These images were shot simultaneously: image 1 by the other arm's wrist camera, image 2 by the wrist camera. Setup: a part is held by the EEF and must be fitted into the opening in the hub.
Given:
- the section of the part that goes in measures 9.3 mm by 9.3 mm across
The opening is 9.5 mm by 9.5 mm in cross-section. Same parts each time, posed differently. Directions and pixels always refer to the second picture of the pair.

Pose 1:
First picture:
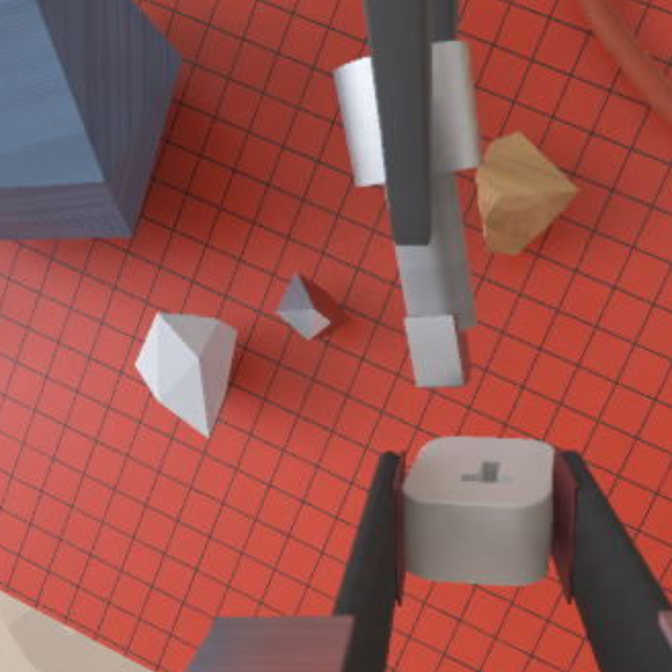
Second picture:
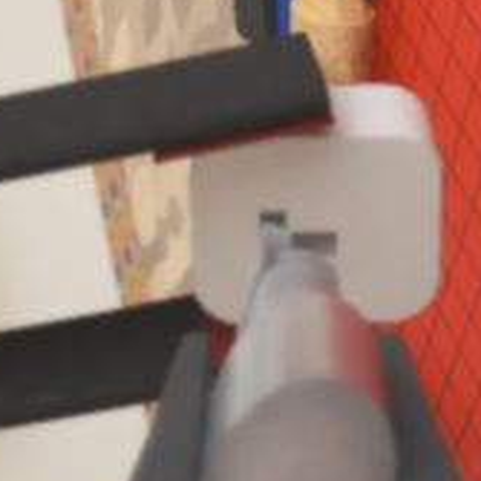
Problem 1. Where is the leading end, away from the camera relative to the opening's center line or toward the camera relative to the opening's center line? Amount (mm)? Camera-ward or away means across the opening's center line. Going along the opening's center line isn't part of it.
toward, 6.3 mm

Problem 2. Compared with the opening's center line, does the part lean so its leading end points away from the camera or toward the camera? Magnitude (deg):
away, 8°

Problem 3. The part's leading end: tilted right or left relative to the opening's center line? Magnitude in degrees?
0°

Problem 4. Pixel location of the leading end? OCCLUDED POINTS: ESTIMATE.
x=293, y=270

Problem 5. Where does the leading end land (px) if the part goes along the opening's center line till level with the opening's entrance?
x=292, y=199

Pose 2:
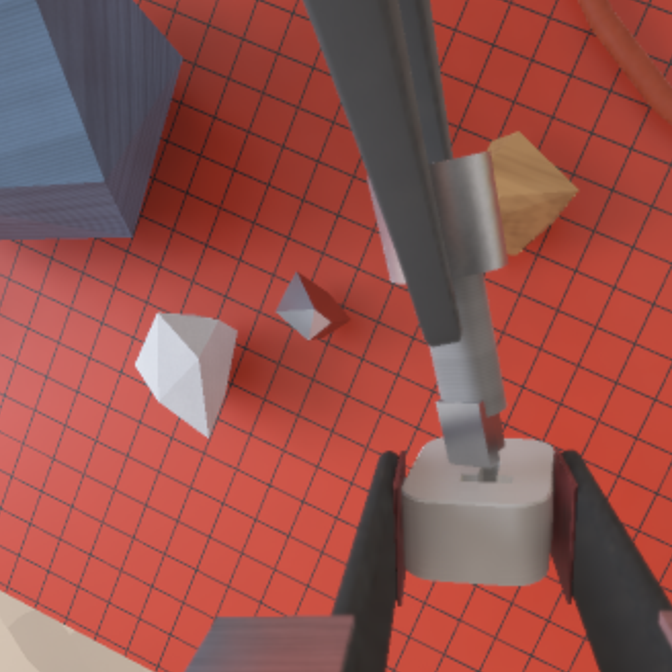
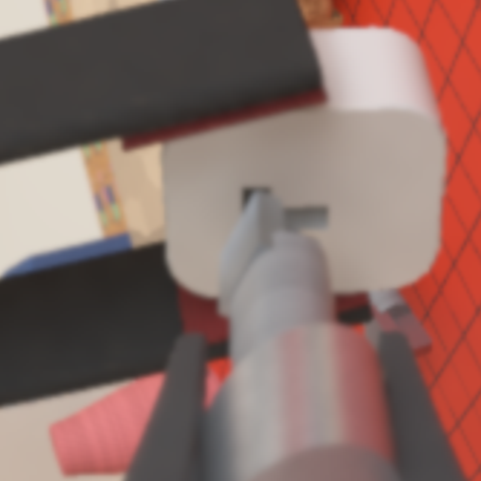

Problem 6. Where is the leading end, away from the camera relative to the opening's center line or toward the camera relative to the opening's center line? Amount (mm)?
toward, 0.7 mm

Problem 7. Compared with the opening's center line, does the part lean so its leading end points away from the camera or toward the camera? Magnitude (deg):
away, 10°

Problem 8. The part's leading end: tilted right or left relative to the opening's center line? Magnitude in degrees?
0°

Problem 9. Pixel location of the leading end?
x=276, y=236

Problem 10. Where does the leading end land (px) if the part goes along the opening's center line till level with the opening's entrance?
x=274, y=215

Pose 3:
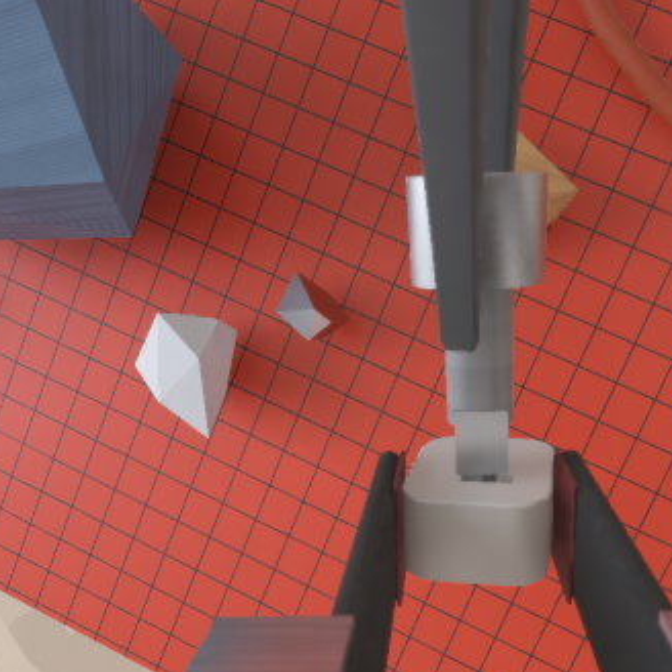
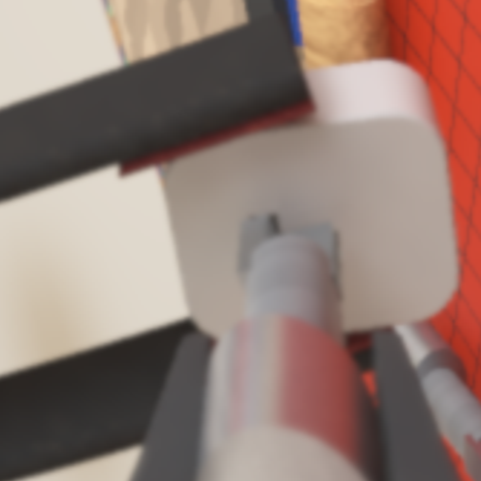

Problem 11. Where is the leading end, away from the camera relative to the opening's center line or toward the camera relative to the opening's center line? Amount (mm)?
toward, 1.4 mm

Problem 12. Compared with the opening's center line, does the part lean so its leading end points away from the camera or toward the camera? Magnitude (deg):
0°

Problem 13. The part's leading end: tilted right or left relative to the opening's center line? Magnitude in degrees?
right, 1°

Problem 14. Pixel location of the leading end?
x=294, y=244

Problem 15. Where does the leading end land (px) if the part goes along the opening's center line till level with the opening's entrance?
x=294, y=238
